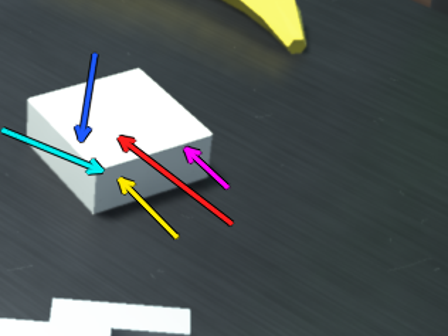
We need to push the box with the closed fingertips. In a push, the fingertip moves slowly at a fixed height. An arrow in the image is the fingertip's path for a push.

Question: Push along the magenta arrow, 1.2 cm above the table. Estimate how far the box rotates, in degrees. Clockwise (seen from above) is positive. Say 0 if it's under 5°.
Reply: -14
